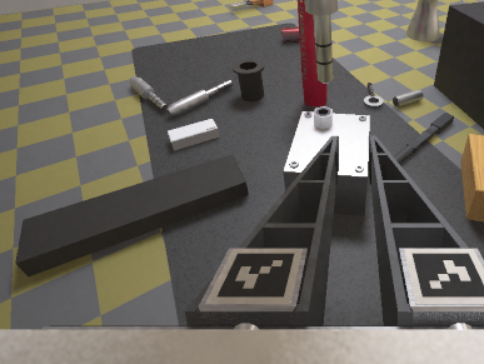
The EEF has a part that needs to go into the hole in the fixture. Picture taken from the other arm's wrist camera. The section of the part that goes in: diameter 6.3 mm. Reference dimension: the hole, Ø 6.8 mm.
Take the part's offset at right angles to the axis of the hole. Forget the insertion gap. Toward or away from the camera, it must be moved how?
Away from the camera
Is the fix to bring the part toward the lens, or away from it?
Away from the lens, 70.7 mm.
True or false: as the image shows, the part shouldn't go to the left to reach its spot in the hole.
False
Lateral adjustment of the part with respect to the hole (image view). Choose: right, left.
Left
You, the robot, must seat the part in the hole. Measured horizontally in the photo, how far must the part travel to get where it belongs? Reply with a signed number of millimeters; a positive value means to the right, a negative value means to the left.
-1.4 mm
